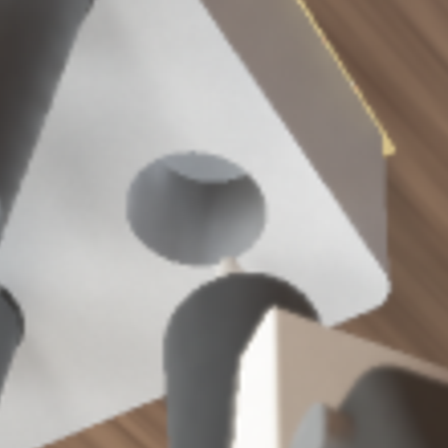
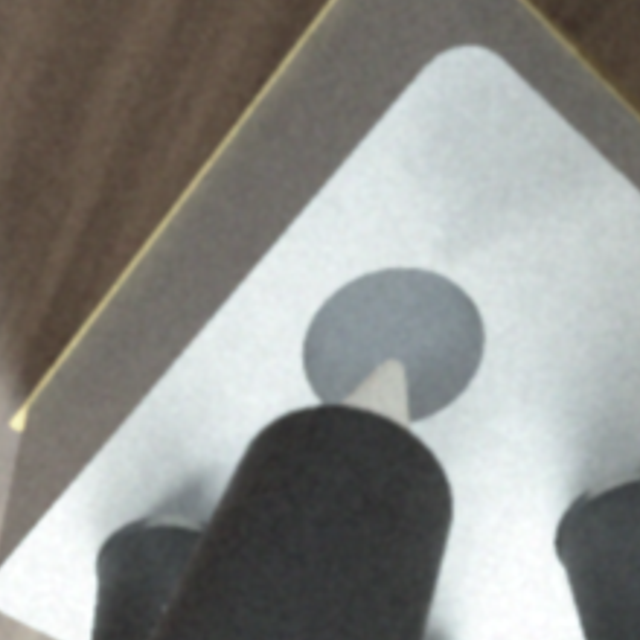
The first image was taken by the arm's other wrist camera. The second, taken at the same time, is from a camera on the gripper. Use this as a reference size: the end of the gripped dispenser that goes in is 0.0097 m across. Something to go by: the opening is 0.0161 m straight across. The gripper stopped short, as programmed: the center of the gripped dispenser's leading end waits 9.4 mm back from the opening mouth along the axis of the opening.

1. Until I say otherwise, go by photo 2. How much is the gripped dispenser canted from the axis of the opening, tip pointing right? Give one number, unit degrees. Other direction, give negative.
+15
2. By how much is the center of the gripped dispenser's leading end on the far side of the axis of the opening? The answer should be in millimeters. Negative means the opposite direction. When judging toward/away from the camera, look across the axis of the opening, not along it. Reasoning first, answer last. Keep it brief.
Photo 2: tip at x=392, y=370, opening at x=393, y=351
Photo 1: tip at x=228, y=265, opening at x=196, y=210
Let g be the gap along the axis, d the offset away from photo 2's camera, and s the offset to the right in photo 2
s ≈ -0.3 mm
In photo 2 it looks 1.4 mm out along the axis: 0.55 g + 0.84 d = 1.4
In photo 1 it looks 4.4 mm across the axis (right is positive): -1.0 d + 0.03 s = 4.4
Solving: g = 9.3 mm, d = -4.4 mm
Final answer: -4.4
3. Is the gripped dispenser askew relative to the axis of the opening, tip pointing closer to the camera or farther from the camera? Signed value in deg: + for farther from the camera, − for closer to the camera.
+7
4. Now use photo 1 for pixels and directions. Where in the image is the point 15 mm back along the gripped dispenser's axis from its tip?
x=241, y=330
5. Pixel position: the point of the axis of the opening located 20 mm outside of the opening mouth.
x=176, y=328
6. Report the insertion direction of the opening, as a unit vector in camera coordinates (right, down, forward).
[0.02, -0.52, 0.85]
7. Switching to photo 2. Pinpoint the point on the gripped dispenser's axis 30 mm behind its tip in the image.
x=300, y=612
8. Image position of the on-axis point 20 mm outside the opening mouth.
x=417, y=498
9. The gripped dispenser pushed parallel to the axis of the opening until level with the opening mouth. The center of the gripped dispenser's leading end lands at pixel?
x=382, y=308
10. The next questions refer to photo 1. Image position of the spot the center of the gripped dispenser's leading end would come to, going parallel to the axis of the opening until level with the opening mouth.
x=235, y=213
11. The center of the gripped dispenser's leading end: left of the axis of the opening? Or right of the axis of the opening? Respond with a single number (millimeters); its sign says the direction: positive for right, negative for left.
+4.4
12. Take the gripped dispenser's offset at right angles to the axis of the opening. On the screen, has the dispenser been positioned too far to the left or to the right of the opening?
It has been positioned too far to the right.
